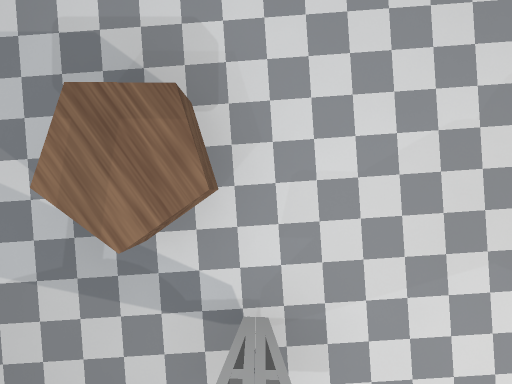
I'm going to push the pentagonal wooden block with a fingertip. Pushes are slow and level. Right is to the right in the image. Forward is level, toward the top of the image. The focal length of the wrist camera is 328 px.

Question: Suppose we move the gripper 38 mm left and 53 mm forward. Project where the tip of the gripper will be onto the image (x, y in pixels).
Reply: (158, 193)

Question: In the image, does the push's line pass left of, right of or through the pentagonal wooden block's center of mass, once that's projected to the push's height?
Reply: Through it

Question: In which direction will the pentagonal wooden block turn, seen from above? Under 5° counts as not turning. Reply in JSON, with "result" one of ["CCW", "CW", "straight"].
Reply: {"result": "straight"}

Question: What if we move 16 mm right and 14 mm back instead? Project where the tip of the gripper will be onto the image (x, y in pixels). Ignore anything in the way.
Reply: (296, 366)

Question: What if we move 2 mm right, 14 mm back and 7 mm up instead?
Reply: (260, 377)

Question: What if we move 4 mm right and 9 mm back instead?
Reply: (266, 352)
